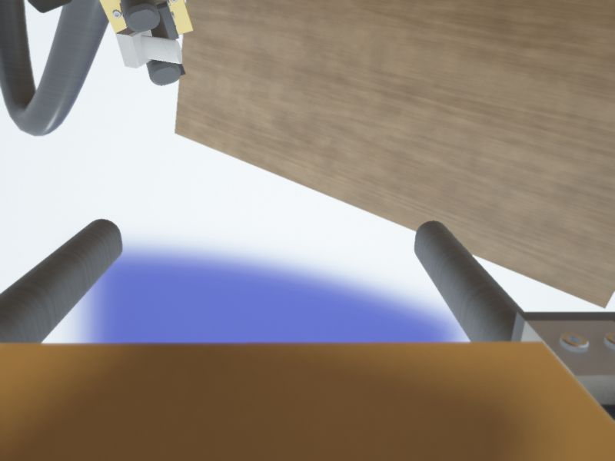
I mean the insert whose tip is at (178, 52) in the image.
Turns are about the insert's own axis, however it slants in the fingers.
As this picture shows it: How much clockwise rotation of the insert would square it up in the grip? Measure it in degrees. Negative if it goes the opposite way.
-10
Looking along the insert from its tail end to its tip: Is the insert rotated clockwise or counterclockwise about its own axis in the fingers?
Counterclockwise
